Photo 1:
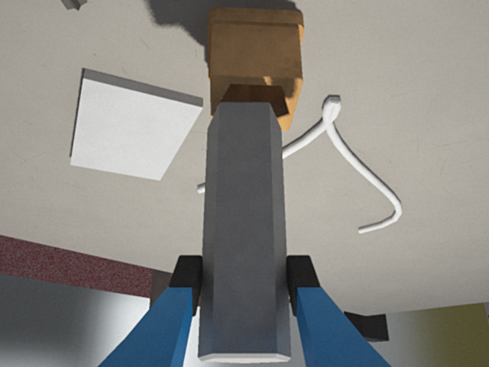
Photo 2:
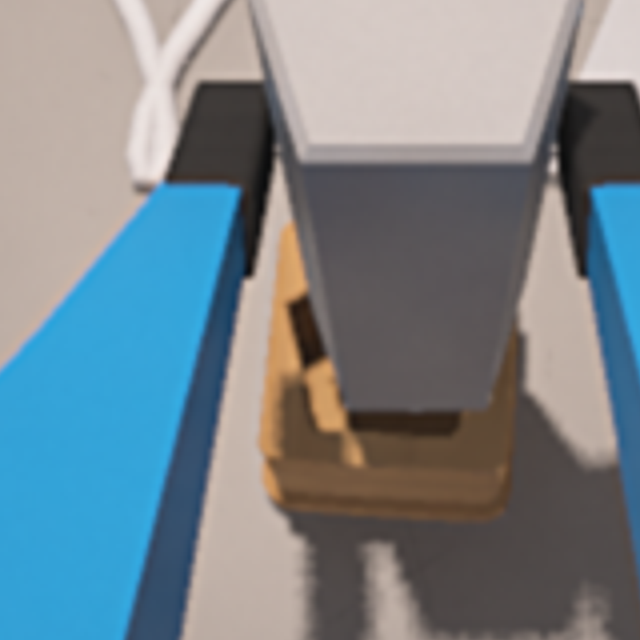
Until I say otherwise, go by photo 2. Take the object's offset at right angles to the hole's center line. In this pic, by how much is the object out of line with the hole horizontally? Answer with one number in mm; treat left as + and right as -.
-3.8 mm

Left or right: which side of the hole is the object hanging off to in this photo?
right

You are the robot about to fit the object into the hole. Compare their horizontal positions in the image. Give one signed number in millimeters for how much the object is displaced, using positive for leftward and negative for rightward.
-3.8 mm

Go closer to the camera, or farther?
Closer.

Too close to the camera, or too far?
Too far.

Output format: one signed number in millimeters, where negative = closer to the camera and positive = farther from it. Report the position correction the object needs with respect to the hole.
-1.4

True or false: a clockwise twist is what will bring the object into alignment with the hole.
True
